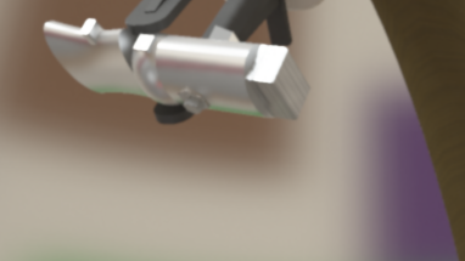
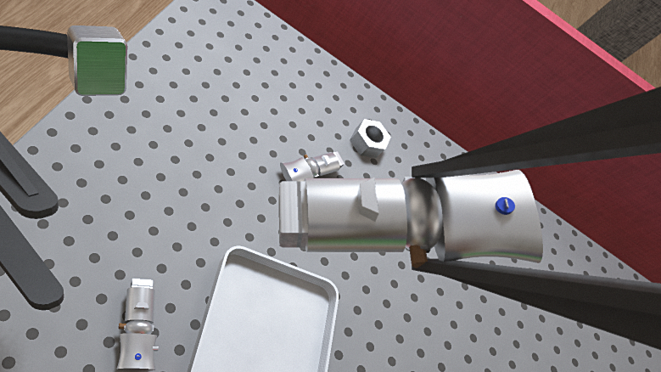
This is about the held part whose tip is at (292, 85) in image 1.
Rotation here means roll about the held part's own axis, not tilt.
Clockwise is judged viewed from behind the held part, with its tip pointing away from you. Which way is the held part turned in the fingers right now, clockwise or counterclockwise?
Clockwise
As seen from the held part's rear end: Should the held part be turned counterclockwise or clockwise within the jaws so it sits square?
Counterclockwise
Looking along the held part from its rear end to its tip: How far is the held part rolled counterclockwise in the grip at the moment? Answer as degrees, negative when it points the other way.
-27
